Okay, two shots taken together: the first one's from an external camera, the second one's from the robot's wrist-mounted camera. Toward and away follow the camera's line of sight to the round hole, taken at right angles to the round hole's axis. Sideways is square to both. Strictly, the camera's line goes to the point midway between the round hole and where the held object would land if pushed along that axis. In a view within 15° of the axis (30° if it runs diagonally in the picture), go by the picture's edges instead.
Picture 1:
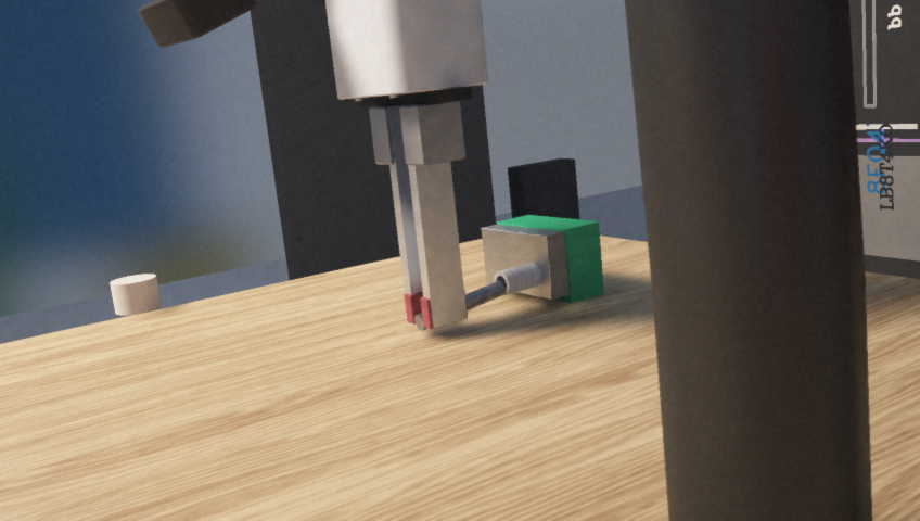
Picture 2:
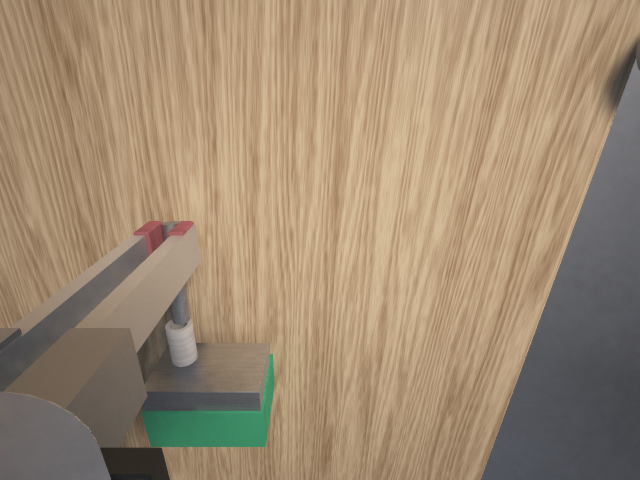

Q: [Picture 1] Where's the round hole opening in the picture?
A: (501, 283)

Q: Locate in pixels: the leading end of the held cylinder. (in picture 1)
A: (500, 288)

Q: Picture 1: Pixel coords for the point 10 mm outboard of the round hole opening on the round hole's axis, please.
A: (487, 287)

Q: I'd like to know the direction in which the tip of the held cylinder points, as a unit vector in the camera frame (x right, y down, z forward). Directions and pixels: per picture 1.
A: [0.79, -0.32, 0.52]

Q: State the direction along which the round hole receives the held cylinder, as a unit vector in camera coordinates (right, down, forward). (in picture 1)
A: [0.81, -0.20, 0.55]

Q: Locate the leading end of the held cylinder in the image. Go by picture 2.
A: (181, 320)

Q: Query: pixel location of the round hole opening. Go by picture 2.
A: (178, 324)

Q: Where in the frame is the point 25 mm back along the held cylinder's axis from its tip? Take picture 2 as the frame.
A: (176, 278)

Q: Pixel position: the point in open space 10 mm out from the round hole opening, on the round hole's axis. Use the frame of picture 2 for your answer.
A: (175, 308)

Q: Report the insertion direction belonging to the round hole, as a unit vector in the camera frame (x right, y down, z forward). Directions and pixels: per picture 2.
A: [0.00, 0.93, 0.38]

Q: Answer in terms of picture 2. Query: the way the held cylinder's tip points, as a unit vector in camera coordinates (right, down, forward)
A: [0.00, 0.97, 0.26]

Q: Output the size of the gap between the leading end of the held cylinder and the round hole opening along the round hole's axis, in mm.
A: 0.7 mm

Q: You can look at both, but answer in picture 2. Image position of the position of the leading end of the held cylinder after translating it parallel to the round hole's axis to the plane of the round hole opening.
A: (181, 321)

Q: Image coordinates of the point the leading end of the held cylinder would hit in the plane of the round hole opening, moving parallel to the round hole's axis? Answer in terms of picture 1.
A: (501, 287)

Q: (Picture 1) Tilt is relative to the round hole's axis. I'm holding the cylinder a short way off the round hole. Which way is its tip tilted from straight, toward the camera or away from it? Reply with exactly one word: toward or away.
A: toward

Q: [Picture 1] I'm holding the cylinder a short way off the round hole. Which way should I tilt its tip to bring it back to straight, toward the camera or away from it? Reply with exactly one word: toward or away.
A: away

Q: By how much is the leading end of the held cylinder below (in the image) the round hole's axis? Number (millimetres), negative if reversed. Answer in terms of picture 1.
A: 2.2

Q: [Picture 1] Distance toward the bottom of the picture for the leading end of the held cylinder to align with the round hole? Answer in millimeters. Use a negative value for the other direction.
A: -2.2

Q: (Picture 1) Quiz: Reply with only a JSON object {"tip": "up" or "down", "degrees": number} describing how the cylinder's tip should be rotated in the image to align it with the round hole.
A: {"tip": "down", "degrees": 7}
